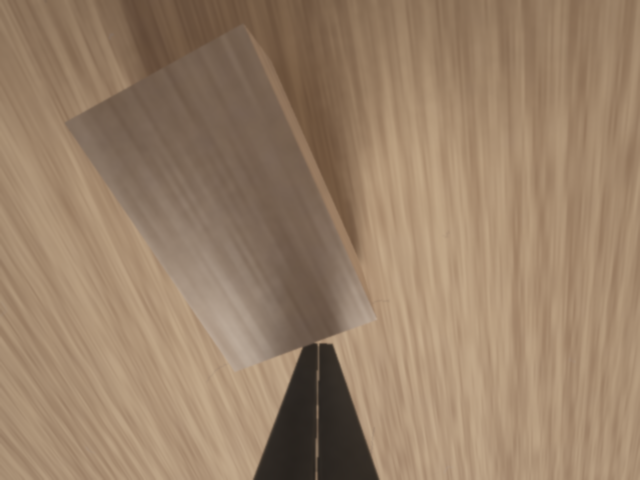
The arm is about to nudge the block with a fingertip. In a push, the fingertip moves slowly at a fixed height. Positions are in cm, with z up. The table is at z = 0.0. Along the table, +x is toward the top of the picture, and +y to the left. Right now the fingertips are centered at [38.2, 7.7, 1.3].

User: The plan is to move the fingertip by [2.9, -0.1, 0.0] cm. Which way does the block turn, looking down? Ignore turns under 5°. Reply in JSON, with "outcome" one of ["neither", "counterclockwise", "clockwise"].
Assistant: {"outcome": "counterclockwise"}
